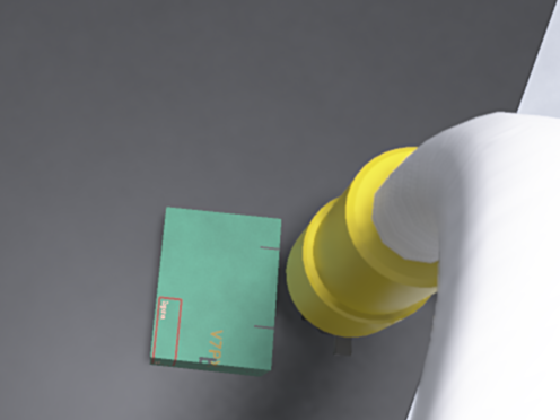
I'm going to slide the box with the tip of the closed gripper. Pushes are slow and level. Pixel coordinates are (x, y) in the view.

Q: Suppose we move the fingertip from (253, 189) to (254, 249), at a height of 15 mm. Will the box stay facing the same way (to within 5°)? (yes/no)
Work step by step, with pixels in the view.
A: In the view, it goes mostly down.
The center of mass is at (214, 293).
The push's line passes right of the center of mass.
Pushing down, right of the center of mass, turns it clockwise.
Answer: no
